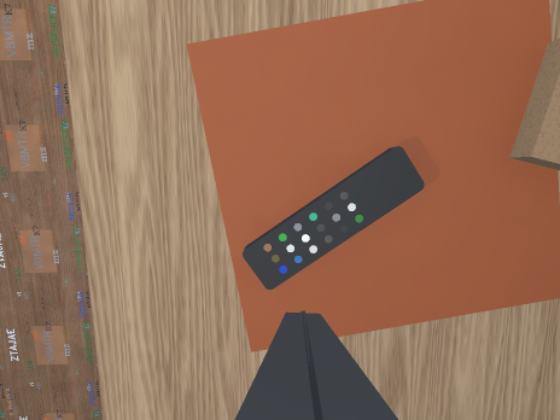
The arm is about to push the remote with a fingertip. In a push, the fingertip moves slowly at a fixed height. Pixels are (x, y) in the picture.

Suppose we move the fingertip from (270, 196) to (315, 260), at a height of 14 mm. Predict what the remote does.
It slides, and turns counterclockwise by about 35° (seen from above).
